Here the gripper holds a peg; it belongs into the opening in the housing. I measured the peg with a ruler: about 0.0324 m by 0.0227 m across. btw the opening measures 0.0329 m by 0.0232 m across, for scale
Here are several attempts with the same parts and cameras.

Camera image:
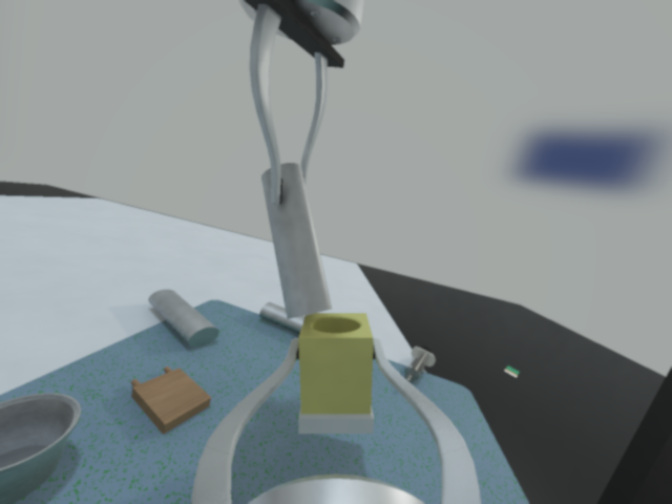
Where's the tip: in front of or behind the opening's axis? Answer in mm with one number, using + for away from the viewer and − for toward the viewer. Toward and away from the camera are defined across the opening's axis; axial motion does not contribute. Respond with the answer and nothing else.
2.4
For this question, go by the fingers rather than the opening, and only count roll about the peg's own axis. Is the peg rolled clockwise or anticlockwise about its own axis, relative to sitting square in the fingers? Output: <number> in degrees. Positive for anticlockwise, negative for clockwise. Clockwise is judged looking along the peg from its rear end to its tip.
8
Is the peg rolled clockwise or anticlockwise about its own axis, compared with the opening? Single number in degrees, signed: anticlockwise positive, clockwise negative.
-18
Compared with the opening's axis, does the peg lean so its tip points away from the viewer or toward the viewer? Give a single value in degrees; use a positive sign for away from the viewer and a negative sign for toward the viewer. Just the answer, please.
-23

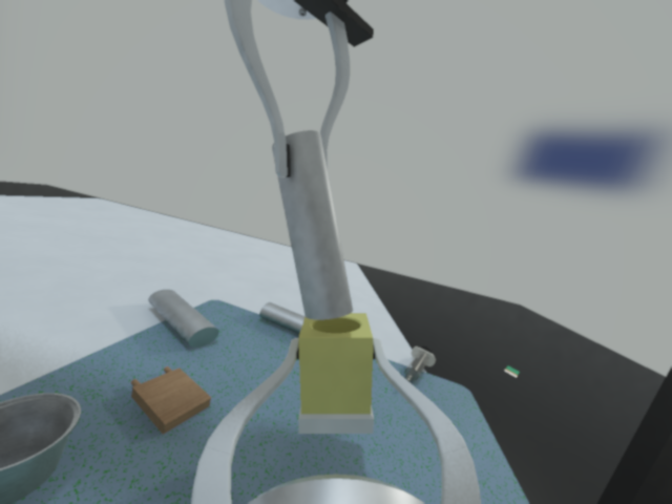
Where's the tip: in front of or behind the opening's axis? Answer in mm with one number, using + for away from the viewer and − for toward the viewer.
-10.6
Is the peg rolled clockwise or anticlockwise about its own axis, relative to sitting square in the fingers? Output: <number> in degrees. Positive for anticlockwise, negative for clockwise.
14
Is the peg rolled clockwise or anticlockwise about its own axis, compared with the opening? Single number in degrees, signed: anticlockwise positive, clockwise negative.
-27
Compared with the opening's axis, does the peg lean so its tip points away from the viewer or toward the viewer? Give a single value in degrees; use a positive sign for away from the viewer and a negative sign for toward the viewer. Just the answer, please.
-8

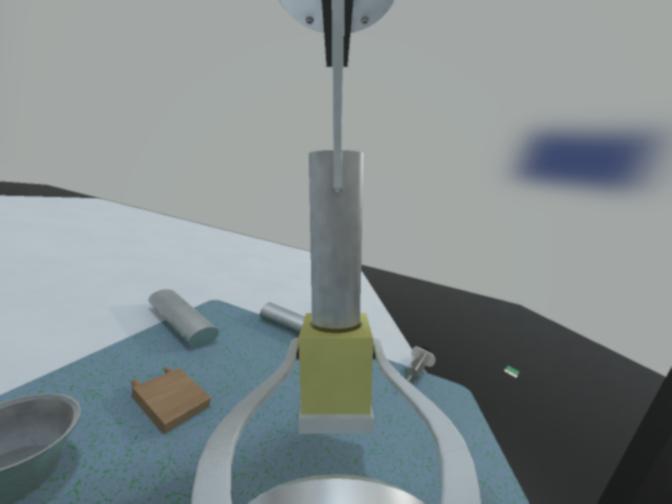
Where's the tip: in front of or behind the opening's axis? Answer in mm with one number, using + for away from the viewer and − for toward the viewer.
0.0
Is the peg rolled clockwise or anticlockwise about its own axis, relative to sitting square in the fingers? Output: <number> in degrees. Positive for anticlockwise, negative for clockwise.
0
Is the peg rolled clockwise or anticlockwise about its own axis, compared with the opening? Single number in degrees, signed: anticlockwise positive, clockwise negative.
0
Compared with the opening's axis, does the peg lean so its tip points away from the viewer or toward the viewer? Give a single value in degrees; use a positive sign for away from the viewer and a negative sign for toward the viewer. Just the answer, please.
0
